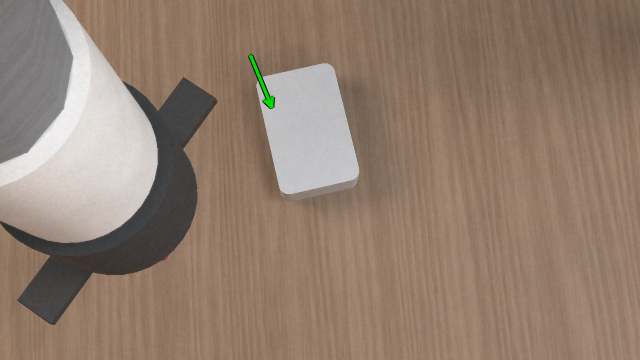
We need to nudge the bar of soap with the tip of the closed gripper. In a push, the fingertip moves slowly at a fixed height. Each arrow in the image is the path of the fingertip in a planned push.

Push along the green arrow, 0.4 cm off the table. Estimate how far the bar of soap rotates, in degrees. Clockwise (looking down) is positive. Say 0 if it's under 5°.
-13
